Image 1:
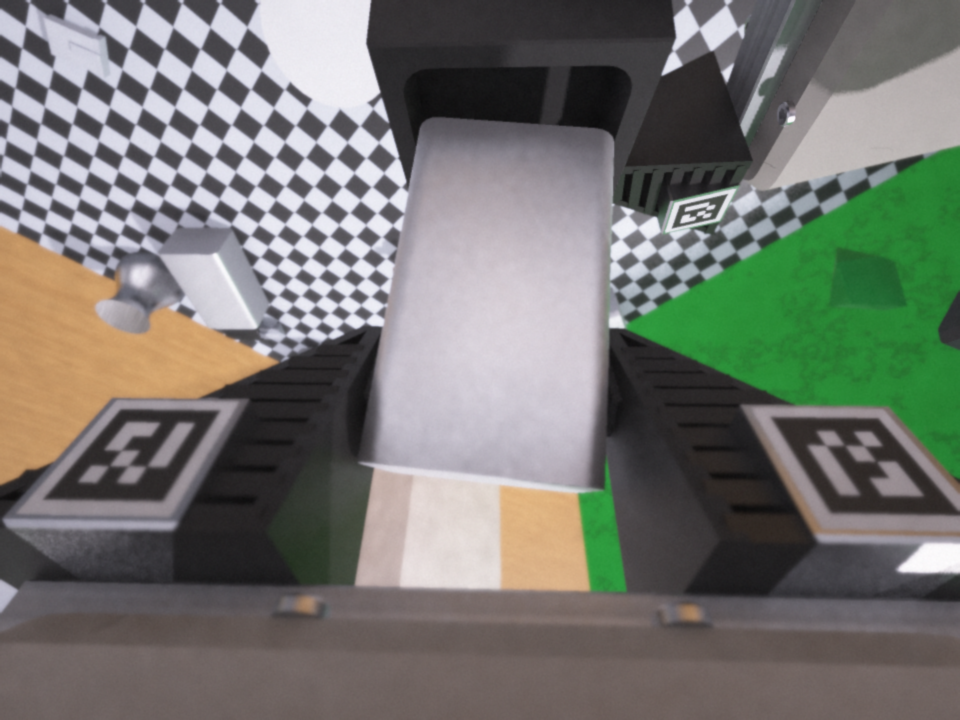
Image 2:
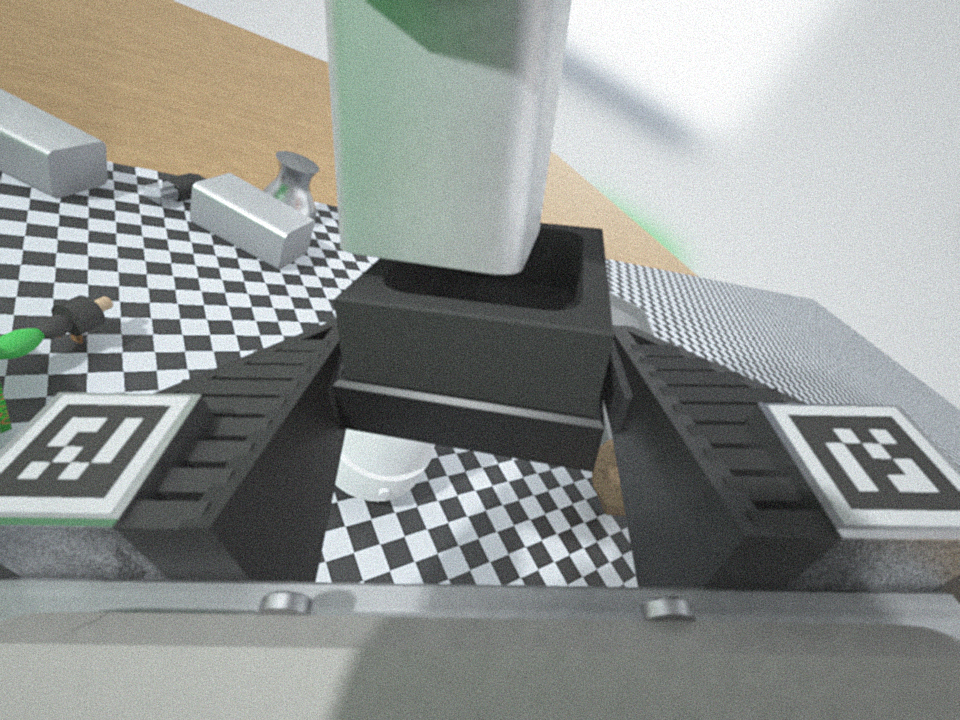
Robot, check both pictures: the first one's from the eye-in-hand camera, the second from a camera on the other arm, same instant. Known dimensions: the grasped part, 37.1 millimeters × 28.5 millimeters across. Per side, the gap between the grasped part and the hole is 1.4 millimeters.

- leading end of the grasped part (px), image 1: [513, 176]
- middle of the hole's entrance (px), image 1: [514, 138]
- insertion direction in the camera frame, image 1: [0.02, -0.96, 0.27]
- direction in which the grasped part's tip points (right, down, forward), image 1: [0.11, -0.95, 0.29]
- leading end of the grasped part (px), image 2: [453, 237]
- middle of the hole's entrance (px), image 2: [496, 255]
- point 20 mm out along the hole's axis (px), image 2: [504, 132]
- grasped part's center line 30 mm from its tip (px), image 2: [465, 35]
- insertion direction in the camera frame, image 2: [-0.04, 0.84, 0.55]
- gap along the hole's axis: 2 mm
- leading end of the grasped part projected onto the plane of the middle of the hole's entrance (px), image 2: [453, 250]
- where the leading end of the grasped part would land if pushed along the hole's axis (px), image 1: [513, 166]

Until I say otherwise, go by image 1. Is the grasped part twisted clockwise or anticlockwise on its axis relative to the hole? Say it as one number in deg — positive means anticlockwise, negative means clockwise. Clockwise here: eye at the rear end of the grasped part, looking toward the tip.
-1

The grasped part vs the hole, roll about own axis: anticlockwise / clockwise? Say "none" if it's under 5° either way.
none

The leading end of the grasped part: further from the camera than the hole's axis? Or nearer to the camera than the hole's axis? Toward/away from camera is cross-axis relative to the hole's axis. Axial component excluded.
further

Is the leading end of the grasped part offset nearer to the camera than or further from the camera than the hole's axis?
further

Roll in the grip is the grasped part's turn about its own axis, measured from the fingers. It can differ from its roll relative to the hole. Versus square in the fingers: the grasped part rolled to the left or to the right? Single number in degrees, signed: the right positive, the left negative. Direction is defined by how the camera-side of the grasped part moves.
0

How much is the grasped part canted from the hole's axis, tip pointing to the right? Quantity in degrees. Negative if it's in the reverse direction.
5

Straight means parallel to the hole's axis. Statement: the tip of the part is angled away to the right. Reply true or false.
true

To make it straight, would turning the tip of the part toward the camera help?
Yes

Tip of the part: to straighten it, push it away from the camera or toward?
Toward

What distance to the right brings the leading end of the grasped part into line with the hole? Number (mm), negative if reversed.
0

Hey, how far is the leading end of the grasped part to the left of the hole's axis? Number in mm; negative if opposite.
0

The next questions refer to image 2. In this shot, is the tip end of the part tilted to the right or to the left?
It's tilted to the left.
